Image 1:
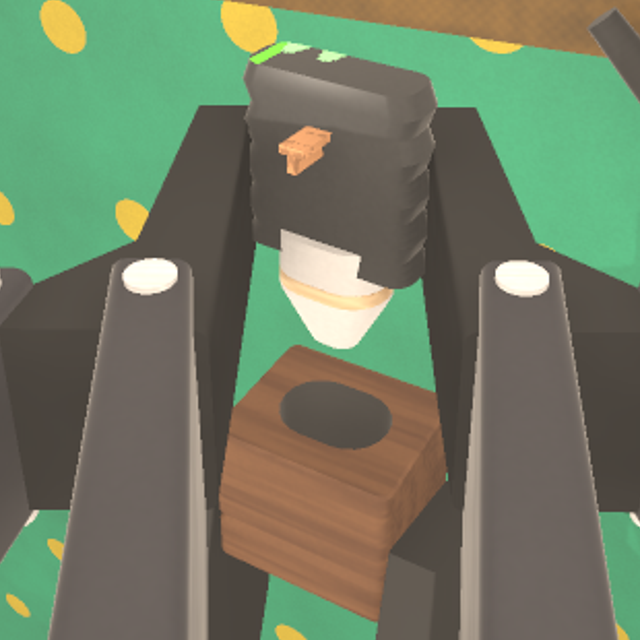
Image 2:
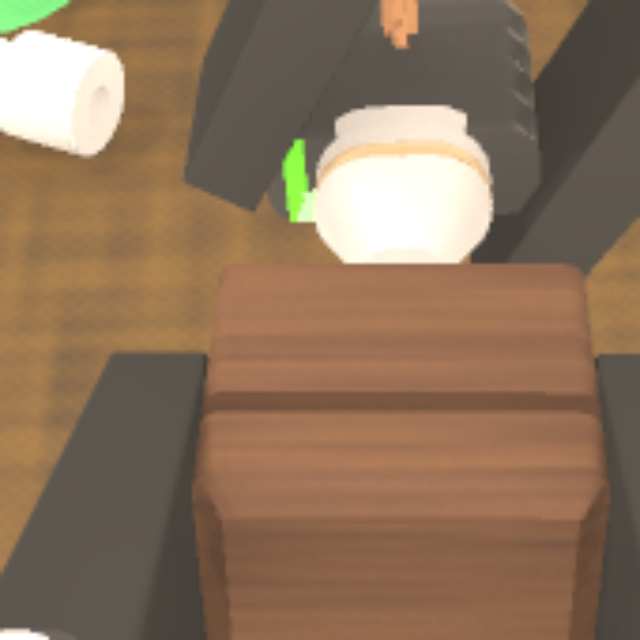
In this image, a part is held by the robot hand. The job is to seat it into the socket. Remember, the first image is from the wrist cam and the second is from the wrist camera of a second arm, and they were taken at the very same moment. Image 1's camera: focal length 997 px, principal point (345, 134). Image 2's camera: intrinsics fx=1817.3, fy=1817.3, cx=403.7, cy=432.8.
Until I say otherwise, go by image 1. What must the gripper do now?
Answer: Roll the part 3° counterclockwise, as seen from its tail end. Then push it straight in.
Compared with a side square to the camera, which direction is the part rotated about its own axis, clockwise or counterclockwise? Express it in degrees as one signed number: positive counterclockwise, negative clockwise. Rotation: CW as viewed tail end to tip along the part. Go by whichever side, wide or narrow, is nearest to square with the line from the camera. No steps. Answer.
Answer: -32
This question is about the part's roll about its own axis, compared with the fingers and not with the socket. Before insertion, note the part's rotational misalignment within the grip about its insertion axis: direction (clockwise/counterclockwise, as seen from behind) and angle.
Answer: Clockwise, 32°
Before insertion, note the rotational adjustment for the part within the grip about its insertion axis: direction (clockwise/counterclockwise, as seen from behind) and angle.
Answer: Counterclockwise, 32°
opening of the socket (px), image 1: (335, 413)
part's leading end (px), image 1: (335, 335)
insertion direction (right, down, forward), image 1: [-0.01, 0.90, 0.44]
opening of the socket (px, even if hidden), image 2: (401, 377)
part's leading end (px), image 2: (402, 270)
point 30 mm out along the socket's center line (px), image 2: (402, 156)
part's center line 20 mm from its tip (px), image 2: (403, 135)
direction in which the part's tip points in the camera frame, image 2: [0.00, 0.67, -0.75]
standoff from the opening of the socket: 13.2 mm
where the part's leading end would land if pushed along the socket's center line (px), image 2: (402, 376)
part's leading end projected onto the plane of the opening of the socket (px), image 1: (335, 414)
